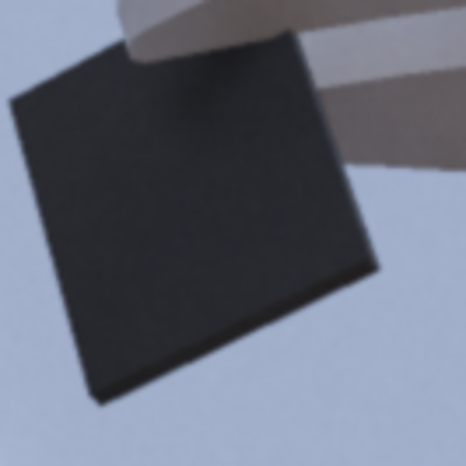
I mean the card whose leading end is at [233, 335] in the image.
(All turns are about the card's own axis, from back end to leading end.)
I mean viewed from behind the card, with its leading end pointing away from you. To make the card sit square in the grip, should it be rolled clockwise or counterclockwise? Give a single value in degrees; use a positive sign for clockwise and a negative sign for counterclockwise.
-25

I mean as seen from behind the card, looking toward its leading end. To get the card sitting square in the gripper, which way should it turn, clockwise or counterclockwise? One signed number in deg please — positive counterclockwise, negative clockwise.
25

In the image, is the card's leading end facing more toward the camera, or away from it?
Toward
